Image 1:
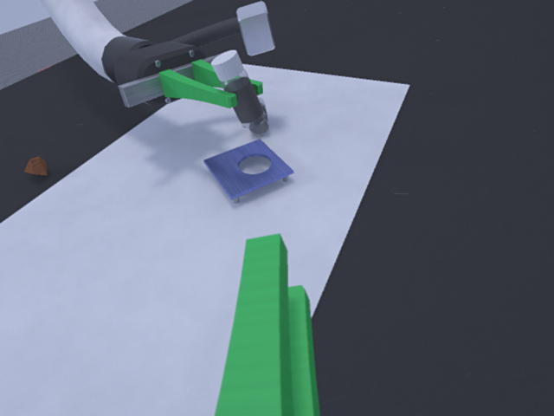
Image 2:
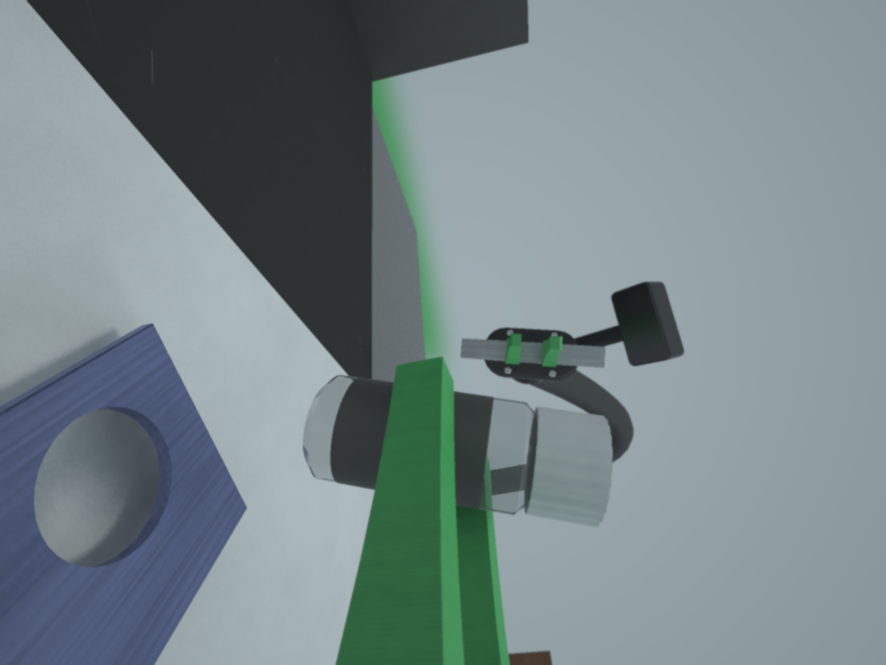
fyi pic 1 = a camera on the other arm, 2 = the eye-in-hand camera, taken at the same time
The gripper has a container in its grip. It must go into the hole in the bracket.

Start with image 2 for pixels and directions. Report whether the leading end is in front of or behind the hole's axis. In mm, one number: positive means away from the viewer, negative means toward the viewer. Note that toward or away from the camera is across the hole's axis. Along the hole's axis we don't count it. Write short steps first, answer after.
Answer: Image 2: leading end at (322, 424), hole at (114, 482)
Image 1: leading end at (254, 122), hole at (254, 163)
Let g be the gap along the axis, d the offset away from image 2's camera, and s the offset downward in image 2
s ≈ -5.3 mm
In image 2 it looks 32.7 mm out along the axis: 0.7 g + 0.71 d + 0.02 s = 32.7
In image 1 it looks 32.0 mm out along the axis: 0.8 g - 0.58 d + 0.12 s = 32.0
Solving: g = 43.3 mm, d = 3.5 mm
Final answer: 3.5
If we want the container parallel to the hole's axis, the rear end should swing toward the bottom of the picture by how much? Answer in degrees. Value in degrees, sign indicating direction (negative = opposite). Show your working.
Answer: Leading end at (322, 424)
50 mm back along its center line: (581, 466)
If it were straight, that would be at (579, 385)
The difference has a component of 81.4 px toward the bottom of the picture
At about 5.66 px/mm, that's 81.4 / 5.66 = 14.4 mm
Its rear end leans asin(14.4 / 50) = 17° that way, so its leading end points toward the top of the picture
Final answer: -17
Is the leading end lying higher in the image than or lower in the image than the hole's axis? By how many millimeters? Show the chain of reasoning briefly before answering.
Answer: Leading end at (322, 424), hole at (114, 482)
Gap along the axis ≈ 43.1 mm
Pushed straight in, it lands at (129, 453)
Its miss has a component of 26.5 px toward the top of the picture
Scale that way ≈ 5.02 px/mm
Offset = 26.5 / 5.02 = 5.3 mm
Final answer: 5.3 mm higher
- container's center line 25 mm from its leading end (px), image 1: (241, 93)
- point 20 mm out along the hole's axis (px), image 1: (252, 144)
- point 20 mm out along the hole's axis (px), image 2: (205, 469)
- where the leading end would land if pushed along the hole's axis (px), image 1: (260, 165)
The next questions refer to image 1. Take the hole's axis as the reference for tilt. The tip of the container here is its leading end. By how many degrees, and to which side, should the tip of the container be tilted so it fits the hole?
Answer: 17° to the left
